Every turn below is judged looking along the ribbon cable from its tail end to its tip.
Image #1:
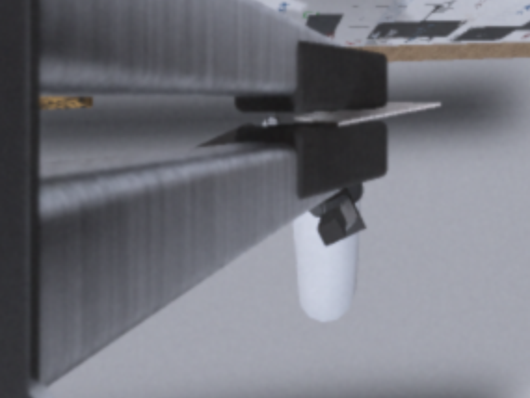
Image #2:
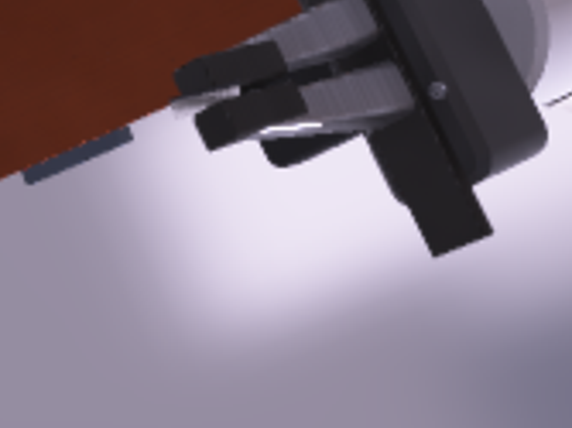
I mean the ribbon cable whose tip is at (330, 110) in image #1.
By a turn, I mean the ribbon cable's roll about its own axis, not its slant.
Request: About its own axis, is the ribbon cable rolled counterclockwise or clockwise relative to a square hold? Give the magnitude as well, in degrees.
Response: 10° counterclockwise
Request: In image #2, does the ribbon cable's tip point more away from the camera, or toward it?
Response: toward
